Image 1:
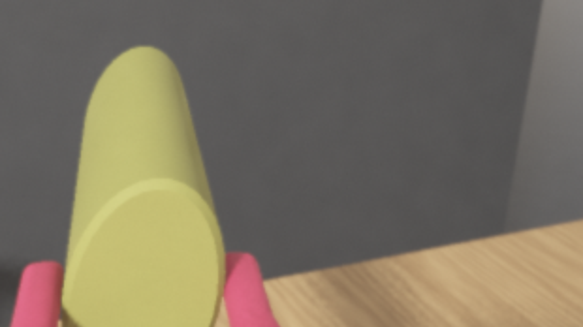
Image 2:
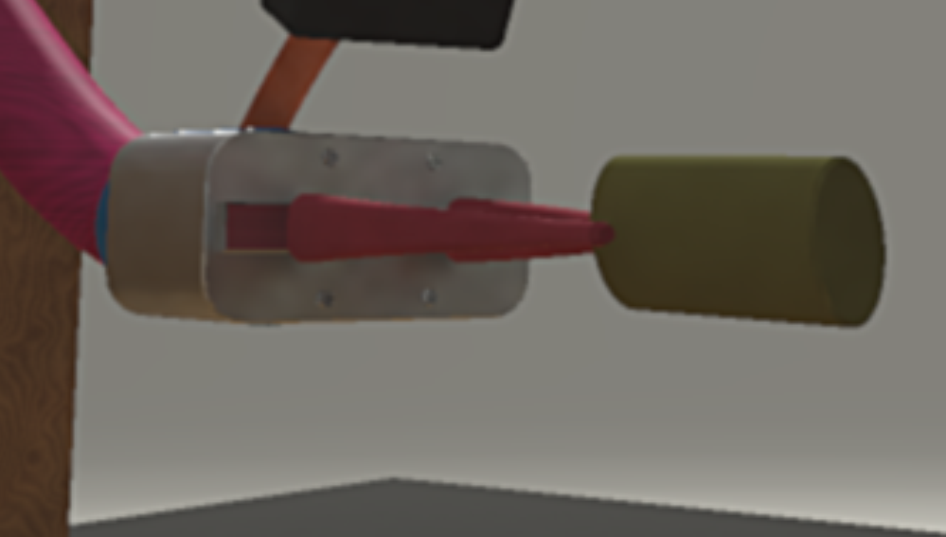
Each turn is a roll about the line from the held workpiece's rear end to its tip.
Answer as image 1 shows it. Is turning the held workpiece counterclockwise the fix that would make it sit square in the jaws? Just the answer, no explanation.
yes

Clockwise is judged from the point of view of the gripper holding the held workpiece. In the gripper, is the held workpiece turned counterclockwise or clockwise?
clockwise

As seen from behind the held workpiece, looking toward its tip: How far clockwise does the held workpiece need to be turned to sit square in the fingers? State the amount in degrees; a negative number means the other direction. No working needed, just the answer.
-13.0
